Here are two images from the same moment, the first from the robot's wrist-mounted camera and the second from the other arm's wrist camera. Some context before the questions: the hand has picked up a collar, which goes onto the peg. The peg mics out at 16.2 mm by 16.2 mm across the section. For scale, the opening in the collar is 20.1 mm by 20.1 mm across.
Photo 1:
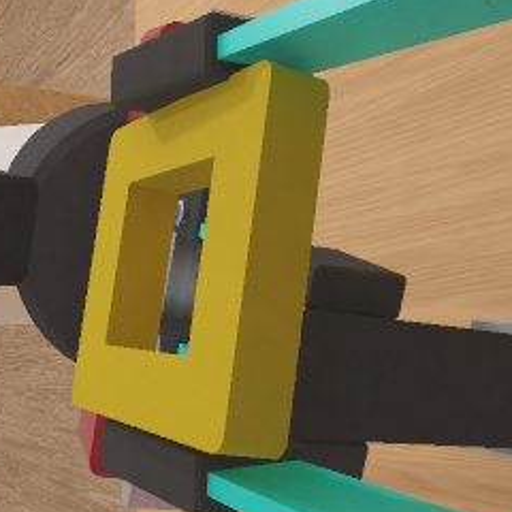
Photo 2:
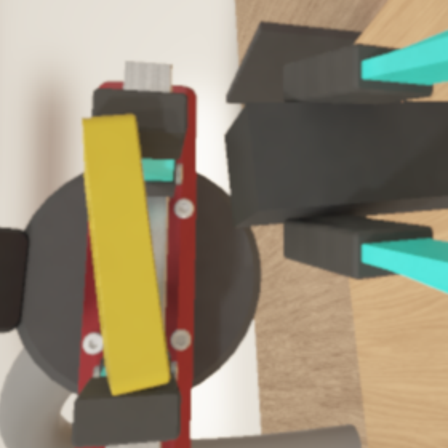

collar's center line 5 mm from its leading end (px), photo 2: [109, 260]
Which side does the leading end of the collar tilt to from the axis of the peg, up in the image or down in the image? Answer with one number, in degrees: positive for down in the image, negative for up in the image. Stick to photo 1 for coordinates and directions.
3
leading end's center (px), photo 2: [141, 255]
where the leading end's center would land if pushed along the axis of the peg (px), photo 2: [231, 246]
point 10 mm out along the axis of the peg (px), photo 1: [189, 361]
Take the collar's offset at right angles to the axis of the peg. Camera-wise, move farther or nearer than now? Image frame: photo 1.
Farther
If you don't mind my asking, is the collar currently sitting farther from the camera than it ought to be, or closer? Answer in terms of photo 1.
closer
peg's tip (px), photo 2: [239, 169]
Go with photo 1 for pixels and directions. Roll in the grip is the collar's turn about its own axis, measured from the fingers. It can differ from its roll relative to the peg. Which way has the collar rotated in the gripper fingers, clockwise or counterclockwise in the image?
Counterclockwise
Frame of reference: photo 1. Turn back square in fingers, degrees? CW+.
+3°
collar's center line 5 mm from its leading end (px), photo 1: [170, 262]
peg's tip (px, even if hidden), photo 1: [254, 367]
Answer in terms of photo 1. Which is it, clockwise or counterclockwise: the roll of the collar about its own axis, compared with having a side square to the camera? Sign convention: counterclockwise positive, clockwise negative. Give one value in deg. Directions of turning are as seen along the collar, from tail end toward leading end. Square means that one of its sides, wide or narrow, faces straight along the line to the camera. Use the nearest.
8
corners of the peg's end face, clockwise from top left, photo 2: [246, 102], [258, 210], [233, 228], [223, 135]
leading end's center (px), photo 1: [208, 270]
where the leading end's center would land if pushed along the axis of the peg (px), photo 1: [313, 284]
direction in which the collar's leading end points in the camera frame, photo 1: [0.90, 0.18, 0.39]
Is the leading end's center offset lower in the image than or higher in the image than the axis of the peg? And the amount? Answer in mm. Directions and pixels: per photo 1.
higher, 11.2 mm
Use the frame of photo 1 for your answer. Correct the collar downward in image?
Yes
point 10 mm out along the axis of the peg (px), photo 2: [174, 172]
